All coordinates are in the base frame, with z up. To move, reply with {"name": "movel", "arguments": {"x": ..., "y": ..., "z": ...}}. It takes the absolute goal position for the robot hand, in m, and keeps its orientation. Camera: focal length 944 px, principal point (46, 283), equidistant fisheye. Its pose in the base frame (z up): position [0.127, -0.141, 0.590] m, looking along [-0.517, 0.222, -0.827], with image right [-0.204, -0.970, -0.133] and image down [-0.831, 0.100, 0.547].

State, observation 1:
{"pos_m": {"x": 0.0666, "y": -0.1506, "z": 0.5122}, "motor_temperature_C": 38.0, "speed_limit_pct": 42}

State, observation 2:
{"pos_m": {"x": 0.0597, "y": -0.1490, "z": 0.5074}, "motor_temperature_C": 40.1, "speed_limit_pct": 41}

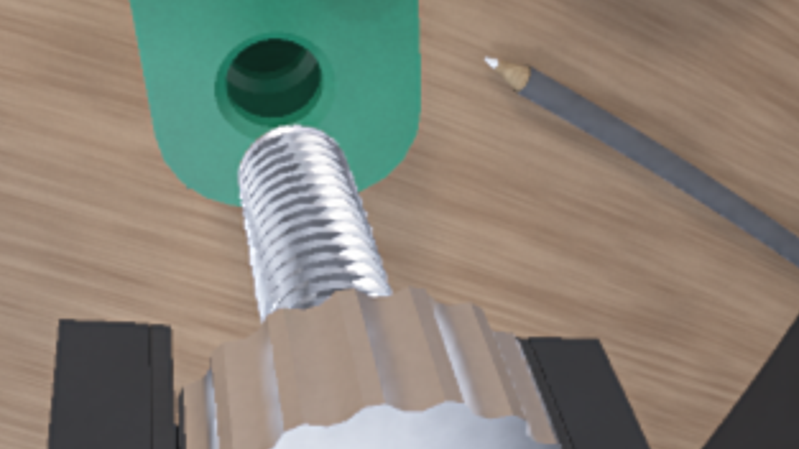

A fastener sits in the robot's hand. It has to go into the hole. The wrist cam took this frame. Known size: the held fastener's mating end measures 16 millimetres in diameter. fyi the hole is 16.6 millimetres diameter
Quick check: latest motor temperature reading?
40.1 C
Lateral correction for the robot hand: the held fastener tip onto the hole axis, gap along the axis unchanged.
{"name": "movel", "arguments": {"x": 0.0599, "y": -0.1490, "z": 0.5074}}
